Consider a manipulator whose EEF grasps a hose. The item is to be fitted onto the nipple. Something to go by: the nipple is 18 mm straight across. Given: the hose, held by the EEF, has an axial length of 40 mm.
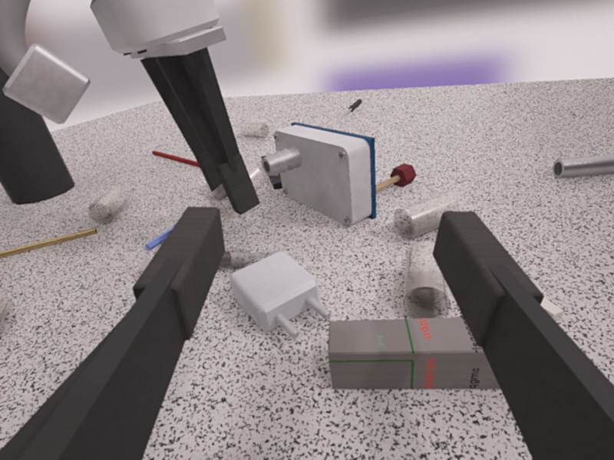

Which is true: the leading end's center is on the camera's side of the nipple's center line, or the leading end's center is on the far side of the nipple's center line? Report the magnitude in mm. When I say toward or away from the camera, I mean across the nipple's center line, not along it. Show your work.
Leading end at (254, 174), nipple at (266, 166)
Gap along the axis ≈ 10.0 mm
Pushed straight on, it lands at (265, 170)
Its miss has a component of 2.3 px away from the camera
Scale that way ≈ 0.56 px/mm
Offset = 2.3 / 0.56 = 4.1 mm
Answer: Far side, 4.1 mm
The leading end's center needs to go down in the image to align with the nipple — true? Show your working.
Leading end at (254, 174), nipple at (266, 166)
Gap along the axis ≈ 10.0 mm
Pushed straight on, it lands at (265, 170)
Its miss has a component of 2.9 px down in the image
Scale that way ≈ 1.3 px/mm
Offset = 2.9 / 1.3 = 2.2 mm
Answer: No
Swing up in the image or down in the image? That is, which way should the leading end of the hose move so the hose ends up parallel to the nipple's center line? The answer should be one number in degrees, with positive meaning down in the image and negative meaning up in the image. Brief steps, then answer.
Leading end at (254, 174)
30 mm back along its center line: (228, 198)
If it were straight, that would be at (219, 186)
The difference has a component of 13.7 px down in the image
At about 1.38 px/mm, that's 13.7 / 1.38 = 9.9 mm
Its rear end leans asin(9.9 / 30) = 19° that way, so its leading end points up in the image
Answer: +19
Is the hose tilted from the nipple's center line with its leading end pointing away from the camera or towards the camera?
Away
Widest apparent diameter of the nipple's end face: 18 px
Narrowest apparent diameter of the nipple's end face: 8 px
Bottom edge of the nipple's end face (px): (269, 175)
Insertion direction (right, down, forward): [0.79, -0.38, 0.47]
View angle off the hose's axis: 60 deg
